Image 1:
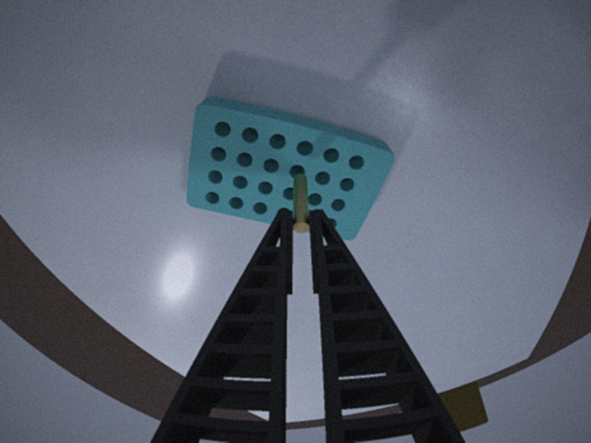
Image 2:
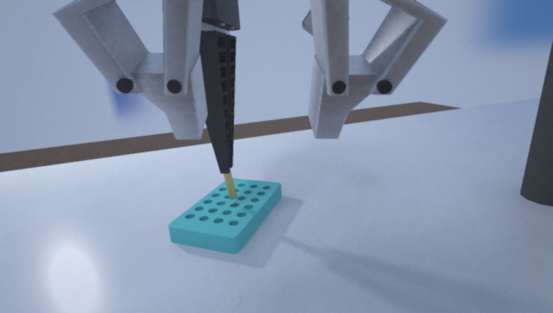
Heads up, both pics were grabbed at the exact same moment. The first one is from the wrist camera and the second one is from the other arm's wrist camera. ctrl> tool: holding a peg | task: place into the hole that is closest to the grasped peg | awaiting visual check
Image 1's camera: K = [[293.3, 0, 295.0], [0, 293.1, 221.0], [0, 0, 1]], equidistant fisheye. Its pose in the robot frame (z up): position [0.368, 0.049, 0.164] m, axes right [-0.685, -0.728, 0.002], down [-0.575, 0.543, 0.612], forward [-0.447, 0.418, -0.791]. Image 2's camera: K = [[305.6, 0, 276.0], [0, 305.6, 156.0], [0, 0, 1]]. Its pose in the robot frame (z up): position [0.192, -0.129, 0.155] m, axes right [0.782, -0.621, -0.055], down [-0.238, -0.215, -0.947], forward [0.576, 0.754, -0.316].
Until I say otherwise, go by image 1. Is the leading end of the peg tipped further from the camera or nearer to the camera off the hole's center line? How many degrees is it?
nearer, 8°

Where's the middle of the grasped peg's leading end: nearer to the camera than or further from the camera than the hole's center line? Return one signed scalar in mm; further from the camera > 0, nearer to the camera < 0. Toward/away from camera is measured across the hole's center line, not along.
0.0
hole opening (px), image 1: [297, 172]
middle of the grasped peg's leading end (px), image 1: [300, 179]
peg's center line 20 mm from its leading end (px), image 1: [300, 205]
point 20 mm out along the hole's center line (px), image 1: [297, 191]
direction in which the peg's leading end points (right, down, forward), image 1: [0.00, -0.71, 0.70]
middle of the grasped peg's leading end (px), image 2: [233, 198]
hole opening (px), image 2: [234, 204]
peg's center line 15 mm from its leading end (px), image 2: [229, 183]
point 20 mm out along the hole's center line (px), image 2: [232, 185]
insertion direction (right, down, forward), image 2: [0.06, 0.95, 0.32]
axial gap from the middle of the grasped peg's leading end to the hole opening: 7.8 mm
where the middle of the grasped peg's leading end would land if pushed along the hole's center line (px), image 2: [234, 205]
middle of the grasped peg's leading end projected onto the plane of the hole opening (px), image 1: [300, 172]
